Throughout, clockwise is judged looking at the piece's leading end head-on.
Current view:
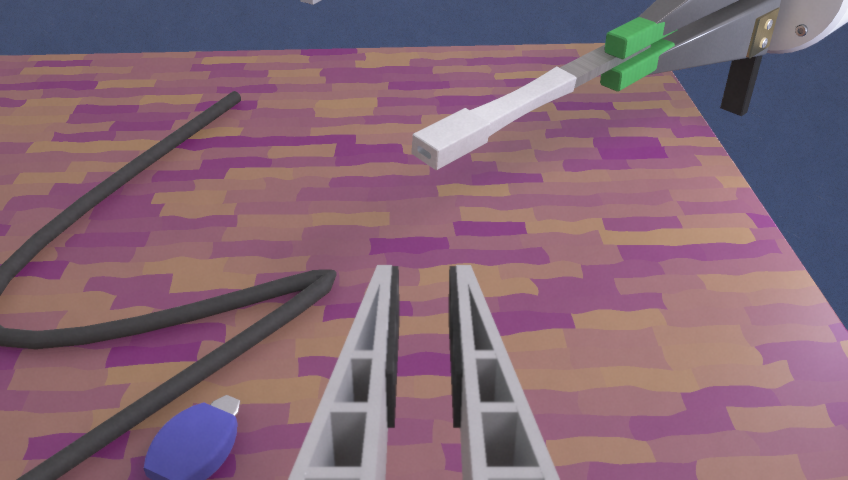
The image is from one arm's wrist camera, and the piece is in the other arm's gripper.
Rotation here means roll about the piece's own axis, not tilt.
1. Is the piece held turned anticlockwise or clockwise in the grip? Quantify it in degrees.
6° clockwise
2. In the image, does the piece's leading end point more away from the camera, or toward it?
toward
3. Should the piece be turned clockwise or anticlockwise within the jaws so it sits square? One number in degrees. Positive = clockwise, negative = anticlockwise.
-6
